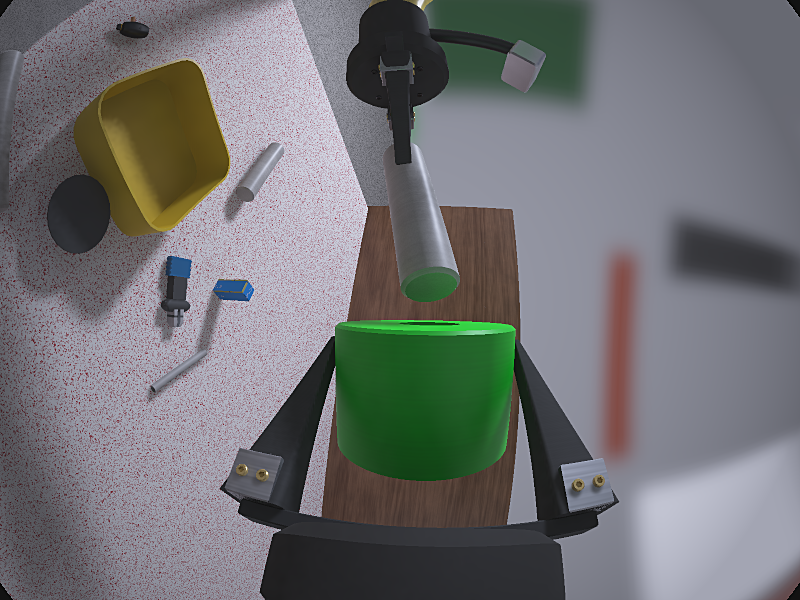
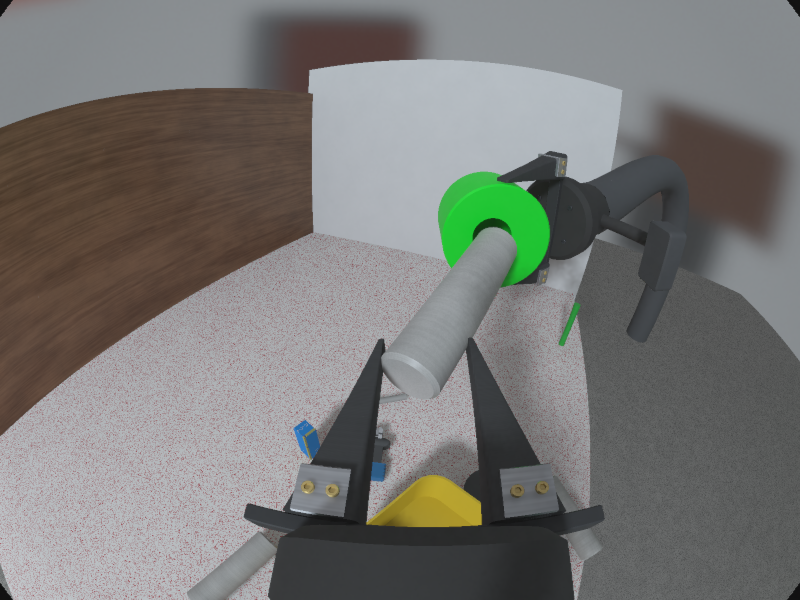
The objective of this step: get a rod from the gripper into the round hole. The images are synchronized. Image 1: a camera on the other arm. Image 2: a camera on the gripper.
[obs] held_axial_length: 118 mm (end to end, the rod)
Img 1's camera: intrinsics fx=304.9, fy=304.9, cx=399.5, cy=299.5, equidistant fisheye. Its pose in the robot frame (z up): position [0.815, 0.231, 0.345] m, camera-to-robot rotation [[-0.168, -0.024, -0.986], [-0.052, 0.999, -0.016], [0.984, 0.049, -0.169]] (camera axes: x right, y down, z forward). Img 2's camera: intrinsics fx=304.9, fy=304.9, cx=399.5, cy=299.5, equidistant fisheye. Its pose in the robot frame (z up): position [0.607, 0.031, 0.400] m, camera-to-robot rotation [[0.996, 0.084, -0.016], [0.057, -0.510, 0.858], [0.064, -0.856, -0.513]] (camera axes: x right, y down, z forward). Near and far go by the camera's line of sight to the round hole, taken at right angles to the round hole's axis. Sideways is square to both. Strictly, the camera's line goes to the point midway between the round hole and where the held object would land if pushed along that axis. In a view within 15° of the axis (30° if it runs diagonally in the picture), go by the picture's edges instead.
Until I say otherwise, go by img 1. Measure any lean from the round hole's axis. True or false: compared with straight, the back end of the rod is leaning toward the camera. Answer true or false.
false
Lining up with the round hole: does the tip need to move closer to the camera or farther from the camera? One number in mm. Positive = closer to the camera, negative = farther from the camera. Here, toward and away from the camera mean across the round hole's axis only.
0
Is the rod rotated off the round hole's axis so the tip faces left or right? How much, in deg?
right, 10 degrees
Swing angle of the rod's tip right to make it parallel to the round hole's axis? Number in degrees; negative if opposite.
-10
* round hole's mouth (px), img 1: (429, 323)
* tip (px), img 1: (431, 288)
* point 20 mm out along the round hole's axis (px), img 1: (430, 282)
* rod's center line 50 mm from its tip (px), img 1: (416, 217)
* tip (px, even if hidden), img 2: (497, 245)
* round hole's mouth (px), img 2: (492, 237)
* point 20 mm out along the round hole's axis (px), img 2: (498, 248)
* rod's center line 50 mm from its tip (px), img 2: (470, 287)
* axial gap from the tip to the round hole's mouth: 17 mm
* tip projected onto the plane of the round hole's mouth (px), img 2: (491, 236)
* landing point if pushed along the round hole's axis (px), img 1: (430, 323)
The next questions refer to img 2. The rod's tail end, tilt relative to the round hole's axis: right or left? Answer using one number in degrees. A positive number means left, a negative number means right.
30
